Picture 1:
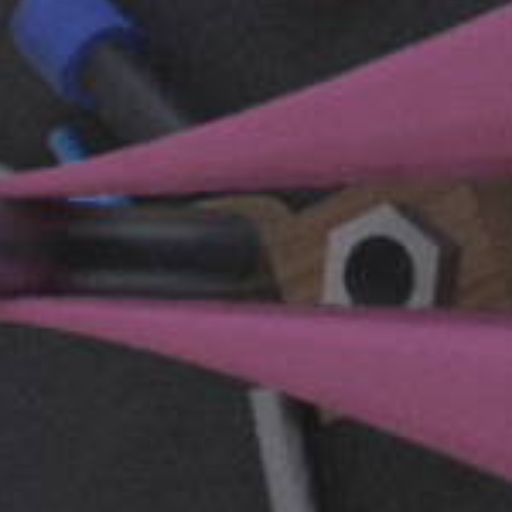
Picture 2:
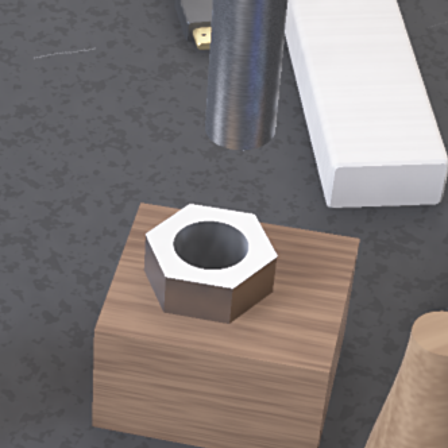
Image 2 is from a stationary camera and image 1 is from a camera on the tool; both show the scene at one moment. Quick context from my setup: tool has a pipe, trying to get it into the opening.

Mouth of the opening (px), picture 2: [210, 245]
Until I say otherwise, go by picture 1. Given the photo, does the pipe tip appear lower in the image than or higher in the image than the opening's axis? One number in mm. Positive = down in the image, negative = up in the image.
-5.6
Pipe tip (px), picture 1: [228, 249]
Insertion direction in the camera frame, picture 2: [0.01, 0.67, 0.74]
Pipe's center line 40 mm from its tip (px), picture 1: [41, 248]
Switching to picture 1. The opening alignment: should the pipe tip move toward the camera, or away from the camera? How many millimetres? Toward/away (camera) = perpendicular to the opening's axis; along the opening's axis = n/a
Toward, 7.1 mm
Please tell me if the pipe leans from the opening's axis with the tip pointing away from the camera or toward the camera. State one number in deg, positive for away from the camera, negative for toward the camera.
0
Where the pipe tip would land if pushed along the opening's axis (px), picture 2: [226, 272]
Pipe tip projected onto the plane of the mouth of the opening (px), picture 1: [345, 248]
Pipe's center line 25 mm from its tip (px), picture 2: [249, 13]
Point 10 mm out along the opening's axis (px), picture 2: [214, 206]
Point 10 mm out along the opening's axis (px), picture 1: [350, 278]
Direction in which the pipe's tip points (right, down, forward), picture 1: [0.74, 0.00, 0.67]
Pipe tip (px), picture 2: [240, 128]
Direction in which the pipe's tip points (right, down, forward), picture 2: [0.02, 0.66, 0.75]
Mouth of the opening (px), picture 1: [378, 276]
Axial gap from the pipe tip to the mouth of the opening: 35.8 mm
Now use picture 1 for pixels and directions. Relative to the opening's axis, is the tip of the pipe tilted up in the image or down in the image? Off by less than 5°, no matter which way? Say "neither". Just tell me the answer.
neither
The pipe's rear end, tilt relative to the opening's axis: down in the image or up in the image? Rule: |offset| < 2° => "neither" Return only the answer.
neither
